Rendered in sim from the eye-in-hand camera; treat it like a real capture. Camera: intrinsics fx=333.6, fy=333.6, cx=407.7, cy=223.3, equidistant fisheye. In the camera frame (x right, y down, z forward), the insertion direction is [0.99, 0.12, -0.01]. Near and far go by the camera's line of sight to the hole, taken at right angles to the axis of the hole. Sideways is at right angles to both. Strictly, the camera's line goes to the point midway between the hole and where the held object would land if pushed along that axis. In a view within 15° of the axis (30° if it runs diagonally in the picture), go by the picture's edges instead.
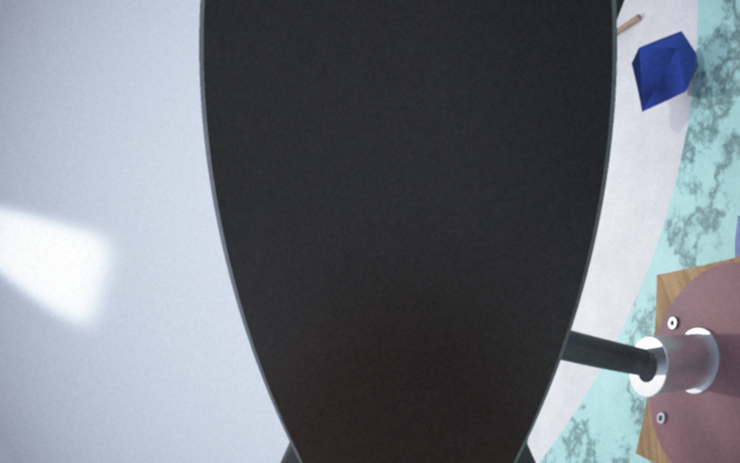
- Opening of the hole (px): (646,367)
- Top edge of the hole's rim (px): (646,351)
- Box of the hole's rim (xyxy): [637, 351, 656, 382]
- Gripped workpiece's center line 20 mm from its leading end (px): (603,353)
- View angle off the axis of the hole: 48 degrees
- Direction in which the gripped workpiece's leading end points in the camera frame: [0.95, 0.32, -0.02]
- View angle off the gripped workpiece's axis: 45 degrees

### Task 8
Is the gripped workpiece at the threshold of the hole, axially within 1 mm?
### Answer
Yes
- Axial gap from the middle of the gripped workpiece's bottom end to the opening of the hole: 1.0 mm
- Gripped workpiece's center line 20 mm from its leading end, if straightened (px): (600,365)
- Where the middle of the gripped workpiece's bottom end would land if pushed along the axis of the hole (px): (644,362)

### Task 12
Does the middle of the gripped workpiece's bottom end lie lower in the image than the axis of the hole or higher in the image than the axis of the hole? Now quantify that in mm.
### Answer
1.9 mm higher

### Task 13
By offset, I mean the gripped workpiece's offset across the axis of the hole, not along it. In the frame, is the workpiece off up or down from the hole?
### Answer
up

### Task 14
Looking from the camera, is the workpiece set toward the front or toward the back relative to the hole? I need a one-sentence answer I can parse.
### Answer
It is set toward the back.

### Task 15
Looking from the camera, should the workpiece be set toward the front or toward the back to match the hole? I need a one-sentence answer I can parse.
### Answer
It should be set toward the front.

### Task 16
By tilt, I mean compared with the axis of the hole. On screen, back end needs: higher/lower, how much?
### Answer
Lower, 11°

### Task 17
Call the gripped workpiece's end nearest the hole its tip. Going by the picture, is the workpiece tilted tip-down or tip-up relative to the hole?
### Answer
tip-down
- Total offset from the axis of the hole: 2.5 mm
